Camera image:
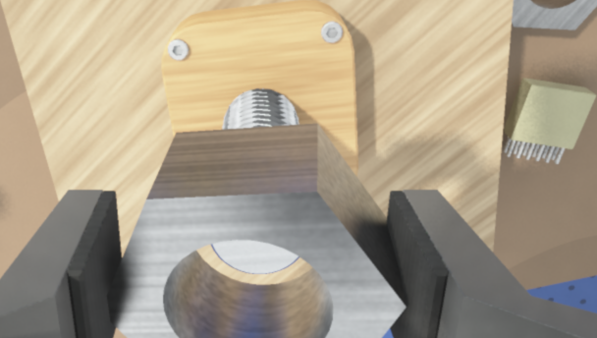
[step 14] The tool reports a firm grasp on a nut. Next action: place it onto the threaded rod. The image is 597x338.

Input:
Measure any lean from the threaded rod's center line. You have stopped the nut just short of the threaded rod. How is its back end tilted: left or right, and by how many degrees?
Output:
Left, 4°

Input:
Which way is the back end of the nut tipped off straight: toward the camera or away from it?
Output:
The back end is tipped away from the camera.

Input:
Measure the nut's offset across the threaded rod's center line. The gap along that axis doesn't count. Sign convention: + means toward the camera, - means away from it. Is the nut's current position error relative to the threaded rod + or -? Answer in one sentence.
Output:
The error is +.

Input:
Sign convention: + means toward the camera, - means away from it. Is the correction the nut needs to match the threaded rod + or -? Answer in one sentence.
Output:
The correction is -.

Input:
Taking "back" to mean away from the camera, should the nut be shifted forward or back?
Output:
back
